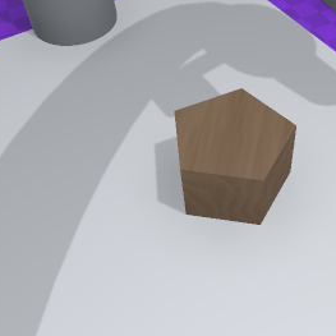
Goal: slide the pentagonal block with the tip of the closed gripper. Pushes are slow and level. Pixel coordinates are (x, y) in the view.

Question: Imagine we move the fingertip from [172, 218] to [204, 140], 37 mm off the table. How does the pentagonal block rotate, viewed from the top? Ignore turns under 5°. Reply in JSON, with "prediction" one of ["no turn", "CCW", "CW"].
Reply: {"prediction": "CW"}
